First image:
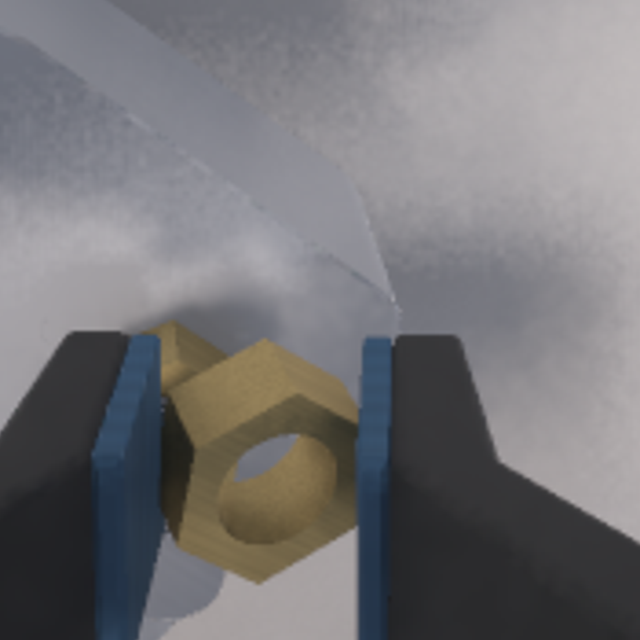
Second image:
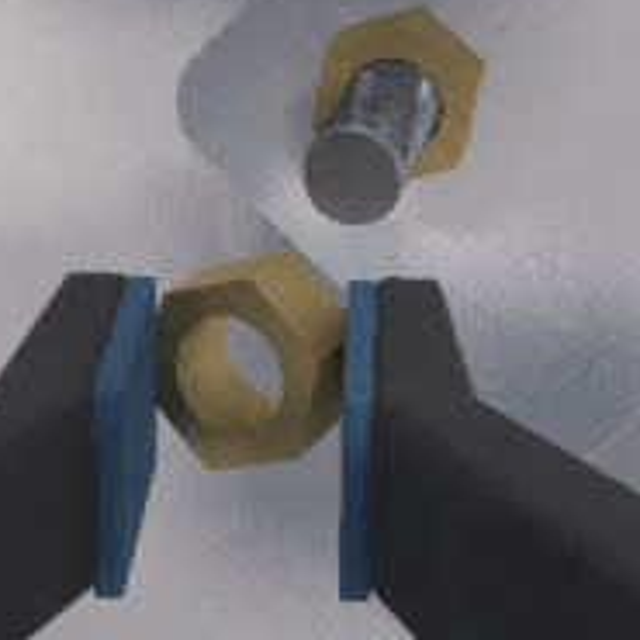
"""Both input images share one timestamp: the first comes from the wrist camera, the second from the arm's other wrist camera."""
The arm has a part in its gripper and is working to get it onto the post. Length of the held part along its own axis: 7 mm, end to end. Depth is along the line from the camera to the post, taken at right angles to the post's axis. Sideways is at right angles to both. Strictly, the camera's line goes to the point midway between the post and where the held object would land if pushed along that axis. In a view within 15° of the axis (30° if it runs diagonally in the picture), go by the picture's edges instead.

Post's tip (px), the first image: (173, 576)
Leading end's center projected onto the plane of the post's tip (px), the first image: (243, 415)
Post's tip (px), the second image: (351, 177)
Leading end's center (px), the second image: (273, 341)
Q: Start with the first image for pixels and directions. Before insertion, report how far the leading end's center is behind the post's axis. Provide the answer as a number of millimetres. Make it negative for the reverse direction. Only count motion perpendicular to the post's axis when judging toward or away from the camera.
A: -12
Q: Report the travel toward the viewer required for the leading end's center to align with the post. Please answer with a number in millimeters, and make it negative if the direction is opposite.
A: -12
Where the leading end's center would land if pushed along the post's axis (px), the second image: (279, 331)
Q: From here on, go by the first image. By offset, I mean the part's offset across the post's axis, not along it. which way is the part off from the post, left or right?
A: right
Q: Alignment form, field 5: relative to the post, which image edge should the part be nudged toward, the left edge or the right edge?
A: Left edge
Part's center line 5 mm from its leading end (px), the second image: (241, 366)
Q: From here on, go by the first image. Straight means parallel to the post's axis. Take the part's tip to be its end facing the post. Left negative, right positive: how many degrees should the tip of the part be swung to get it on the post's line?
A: 13°
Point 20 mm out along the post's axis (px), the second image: (283, 292)
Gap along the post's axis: 2 mm
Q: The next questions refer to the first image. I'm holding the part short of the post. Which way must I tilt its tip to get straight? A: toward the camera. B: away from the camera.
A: B
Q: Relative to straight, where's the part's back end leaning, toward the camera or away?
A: It's leaning away from the camera.
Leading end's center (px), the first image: (245, 429)
